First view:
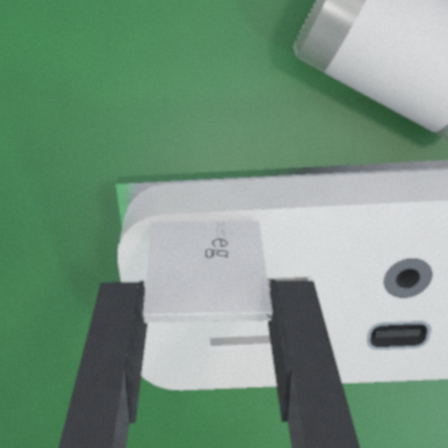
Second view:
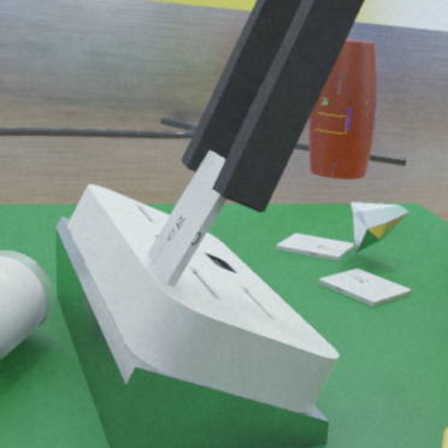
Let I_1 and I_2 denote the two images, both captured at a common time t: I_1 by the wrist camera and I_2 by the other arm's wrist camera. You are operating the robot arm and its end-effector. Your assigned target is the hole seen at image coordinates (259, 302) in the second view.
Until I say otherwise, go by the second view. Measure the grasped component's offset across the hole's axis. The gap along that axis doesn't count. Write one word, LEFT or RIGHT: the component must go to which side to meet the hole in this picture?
RIGHT
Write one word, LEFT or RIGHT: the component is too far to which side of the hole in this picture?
LEFT
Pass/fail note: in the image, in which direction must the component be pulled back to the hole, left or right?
Right
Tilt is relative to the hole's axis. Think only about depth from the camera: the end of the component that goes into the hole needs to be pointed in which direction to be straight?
Away from the camera
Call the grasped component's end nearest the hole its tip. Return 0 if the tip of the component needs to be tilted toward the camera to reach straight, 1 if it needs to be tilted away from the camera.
1
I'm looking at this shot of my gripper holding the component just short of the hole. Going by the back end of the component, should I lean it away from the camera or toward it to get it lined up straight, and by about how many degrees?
Toward the camera, 2°
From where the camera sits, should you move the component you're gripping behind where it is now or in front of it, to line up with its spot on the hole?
Behind
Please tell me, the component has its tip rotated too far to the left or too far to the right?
Too far to the left.
